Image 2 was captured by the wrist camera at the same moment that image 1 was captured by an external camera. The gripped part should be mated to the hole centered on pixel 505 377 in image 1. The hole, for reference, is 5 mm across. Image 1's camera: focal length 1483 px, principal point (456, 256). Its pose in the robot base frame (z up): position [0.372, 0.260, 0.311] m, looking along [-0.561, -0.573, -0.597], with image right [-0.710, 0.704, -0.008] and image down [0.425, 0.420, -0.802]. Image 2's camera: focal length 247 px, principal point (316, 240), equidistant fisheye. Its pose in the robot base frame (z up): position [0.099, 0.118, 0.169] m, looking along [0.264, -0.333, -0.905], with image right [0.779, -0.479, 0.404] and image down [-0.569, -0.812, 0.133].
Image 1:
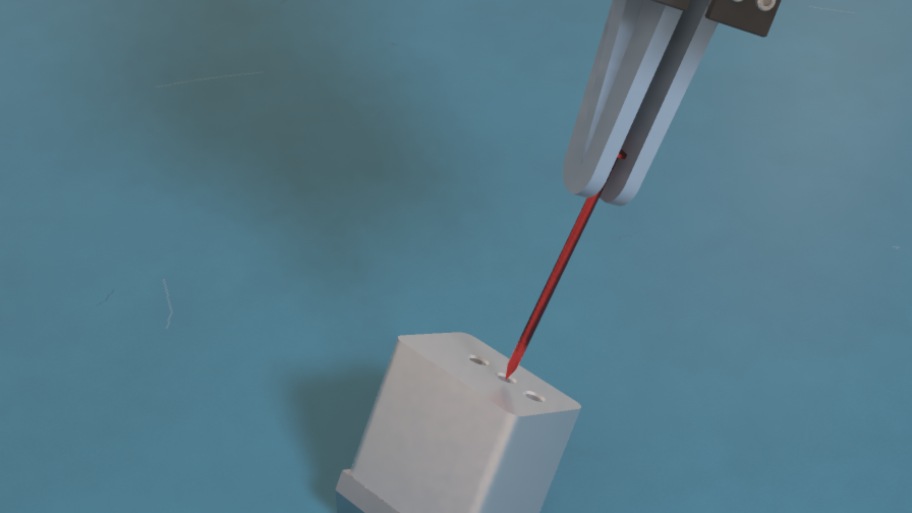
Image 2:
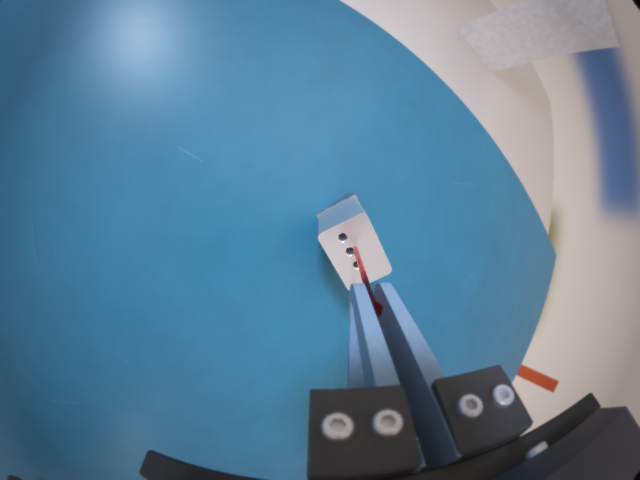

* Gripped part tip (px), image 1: (506, 379)
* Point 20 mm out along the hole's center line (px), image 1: (531, 311)
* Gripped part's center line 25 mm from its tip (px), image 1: (544, 299)
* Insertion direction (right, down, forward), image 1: [-0.33, 0.91, 0.26]
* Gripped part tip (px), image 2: (354, 245)
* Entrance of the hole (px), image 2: (350, 251)
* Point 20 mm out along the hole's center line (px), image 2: (354, 267)
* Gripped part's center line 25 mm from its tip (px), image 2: (359, 261)
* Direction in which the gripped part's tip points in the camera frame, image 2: [0.05, -0.29, 0.95]
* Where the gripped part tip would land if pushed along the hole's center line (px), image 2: (354, 244)
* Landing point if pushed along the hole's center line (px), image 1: (504, 383)

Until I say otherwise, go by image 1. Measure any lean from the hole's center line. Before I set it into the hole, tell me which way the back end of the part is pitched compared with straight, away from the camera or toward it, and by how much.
Toward the camera by 4.0°

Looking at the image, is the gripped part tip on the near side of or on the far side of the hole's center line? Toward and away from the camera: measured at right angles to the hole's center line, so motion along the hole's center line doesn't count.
Near side

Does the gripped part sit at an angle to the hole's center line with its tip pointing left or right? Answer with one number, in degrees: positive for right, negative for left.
-4.4
